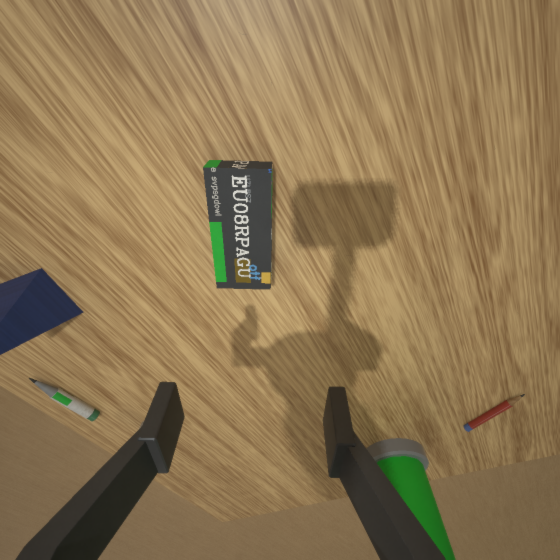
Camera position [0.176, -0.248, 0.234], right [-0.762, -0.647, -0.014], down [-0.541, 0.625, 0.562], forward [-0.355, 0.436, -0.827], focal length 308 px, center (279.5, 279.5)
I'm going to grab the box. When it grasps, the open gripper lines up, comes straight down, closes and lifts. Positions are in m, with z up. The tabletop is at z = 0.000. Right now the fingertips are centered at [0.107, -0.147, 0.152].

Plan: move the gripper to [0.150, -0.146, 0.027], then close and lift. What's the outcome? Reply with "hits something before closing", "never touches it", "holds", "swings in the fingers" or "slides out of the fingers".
never touches it

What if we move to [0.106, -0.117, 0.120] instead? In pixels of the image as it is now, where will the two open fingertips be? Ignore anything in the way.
[172, 376] and [283, 379]

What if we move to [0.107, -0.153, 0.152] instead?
[187, 393] and [334, 398]
